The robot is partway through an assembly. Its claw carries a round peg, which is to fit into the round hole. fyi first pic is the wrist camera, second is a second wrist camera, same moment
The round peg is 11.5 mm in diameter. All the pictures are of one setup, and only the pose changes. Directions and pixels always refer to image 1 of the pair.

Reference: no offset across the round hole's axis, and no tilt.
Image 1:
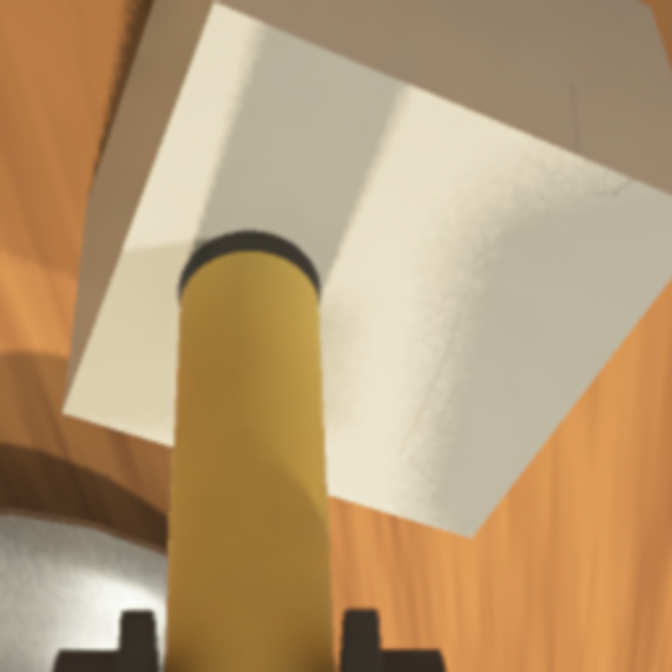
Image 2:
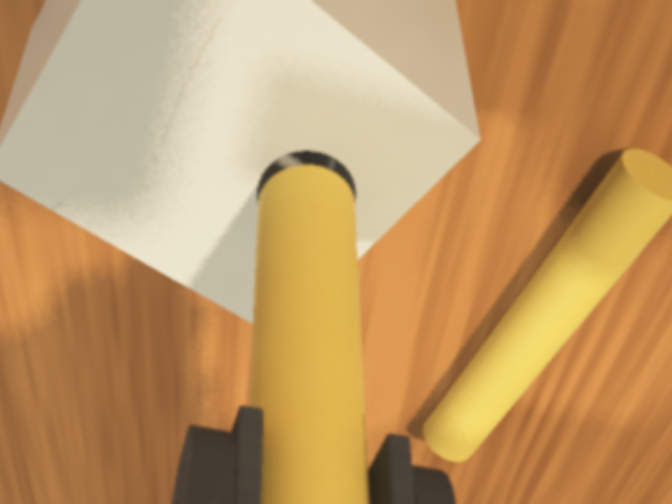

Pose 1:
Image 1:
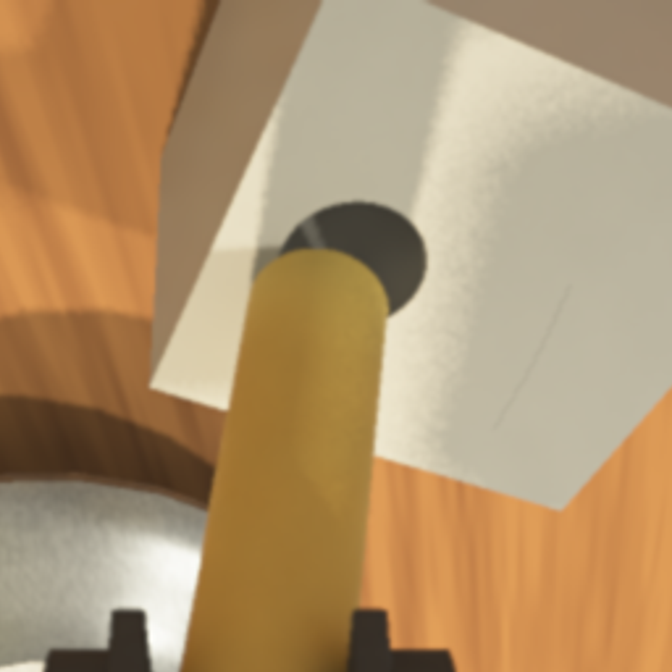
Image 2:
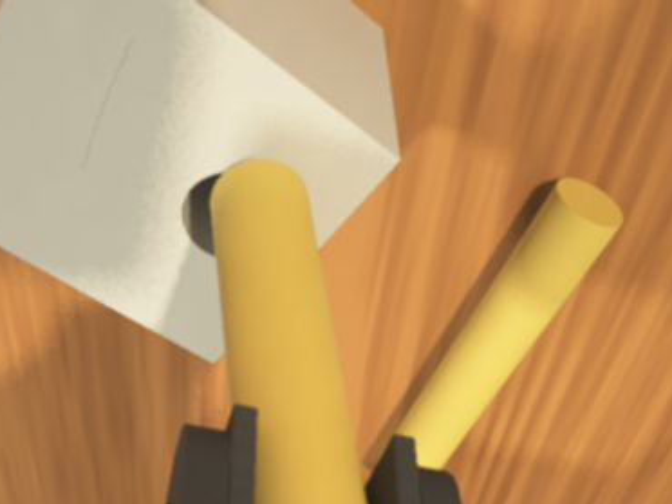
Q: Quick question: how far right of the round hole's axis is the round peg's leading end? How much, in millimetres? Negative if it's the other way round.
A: -3

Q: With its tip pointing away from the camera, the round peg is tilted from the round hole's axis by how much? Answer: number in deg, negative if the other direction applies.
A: +3.3
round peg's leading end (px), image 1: [317, 311]
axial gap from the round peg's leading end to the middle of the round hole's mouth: 1 mm

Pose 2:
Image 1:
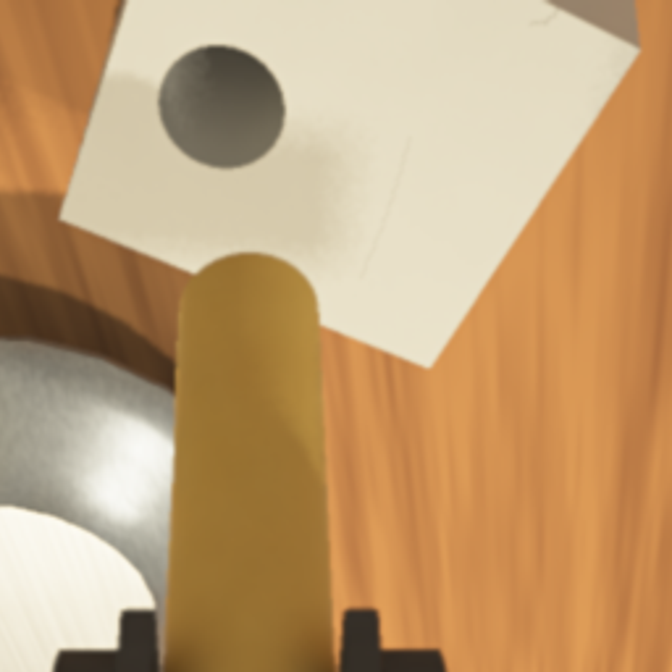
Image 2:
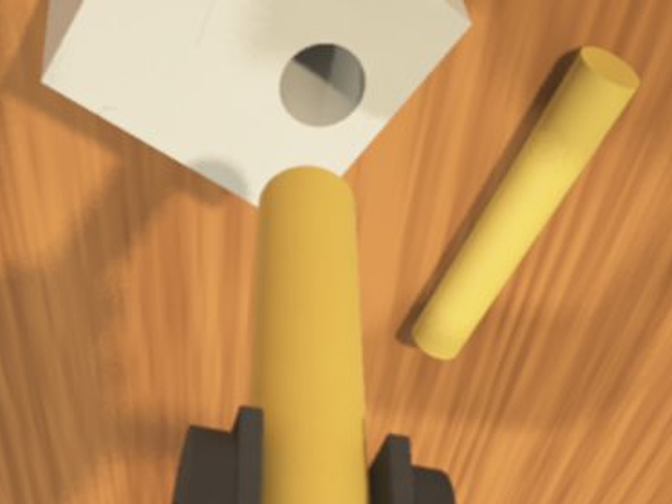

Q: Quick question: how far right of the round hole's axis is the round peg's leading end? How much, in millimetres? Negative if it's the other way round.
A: +5

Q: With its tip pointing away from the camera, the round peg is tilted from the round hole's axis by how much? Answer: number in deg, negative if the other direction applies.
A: +2.0
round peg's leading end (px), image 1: [249, 313]
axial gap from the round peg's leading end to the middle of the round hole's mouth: 28 mm

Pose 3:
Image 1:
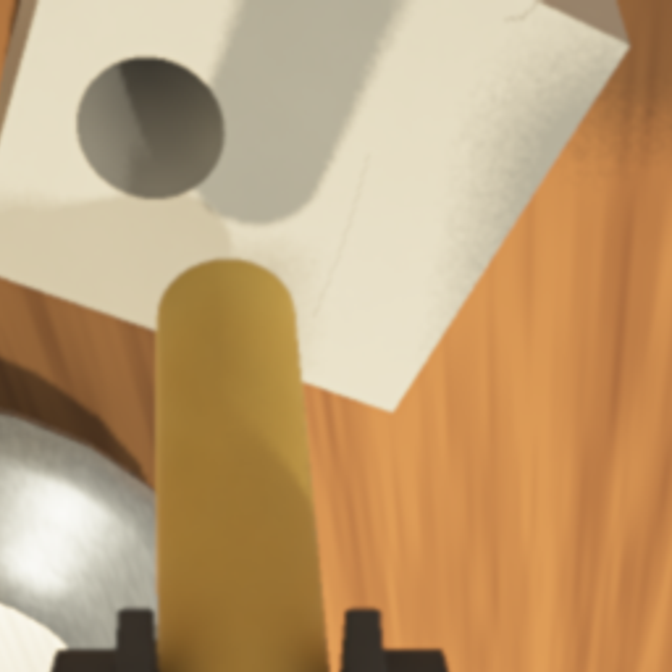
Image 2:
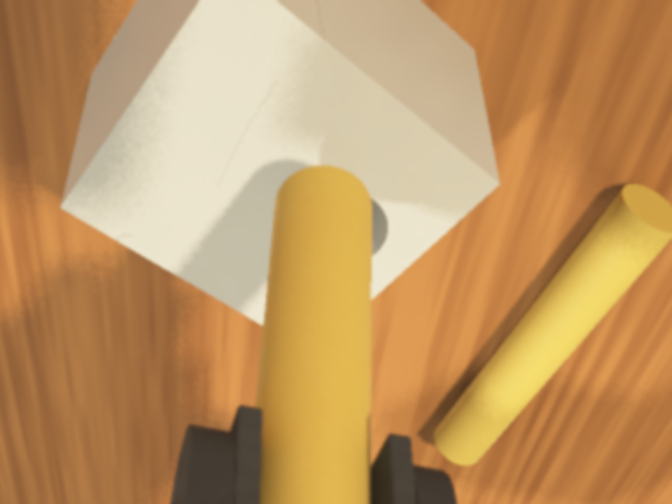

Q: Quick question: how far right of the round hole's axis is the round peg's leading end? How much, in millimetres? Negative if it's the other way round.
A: +7

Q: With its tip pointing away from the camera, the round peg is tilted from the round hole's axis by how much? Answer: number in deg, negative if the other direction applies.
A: +1.1
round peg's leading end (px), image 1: [226, 320]
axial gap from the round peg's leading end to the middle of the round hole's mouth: 11 mm
